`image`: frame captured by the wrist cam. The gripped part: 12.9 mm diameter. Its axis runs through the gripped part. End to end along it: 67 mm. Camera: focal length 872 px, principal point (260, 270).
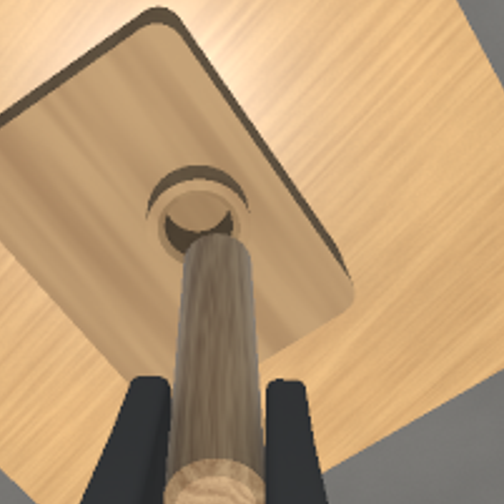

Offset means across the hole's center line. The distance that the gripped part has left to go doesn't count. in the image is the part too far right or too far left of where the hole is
too far right
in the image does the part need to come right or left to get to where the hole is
left
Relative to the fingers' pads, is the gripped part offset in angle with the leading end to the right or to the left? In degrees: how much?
Left, 3°
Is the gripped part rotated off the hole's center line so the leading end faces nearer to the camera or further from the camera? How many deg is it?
Nearer, 1°
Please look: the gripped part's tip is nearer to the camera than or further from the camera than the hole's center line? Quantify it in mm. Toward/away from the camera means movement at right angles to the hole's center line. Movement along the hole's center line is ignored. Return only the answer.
Further, 6.2 mm
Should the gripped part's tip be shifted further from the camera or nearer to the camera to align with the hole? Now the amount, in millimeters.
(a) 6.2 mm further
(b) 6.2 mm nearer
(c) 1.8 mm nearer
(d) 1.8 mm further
b
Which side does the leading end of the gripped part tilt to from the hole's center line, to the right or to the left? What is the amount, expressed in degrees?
Right, 3°
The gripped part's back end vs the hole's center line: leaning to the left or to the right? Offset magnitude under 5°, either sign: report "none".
none
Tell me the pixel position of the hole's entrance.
(199, 229)
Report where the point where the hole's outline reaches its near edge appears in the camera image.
(196, 197)
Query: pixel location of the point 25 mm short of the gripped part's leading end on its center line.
(217, 328)
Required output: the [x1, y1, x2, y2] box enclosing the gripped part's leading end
[191, 237, 243, 283]
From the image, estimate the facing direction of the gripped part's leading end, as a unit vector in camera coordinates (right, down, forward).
[-0.04, -0.46, 0.89]
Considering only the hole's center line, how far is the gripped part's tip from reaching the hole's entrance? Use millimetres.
1.8 mm
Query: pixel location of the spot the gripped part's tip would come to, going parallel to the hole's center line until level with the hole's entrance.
(217, 256)
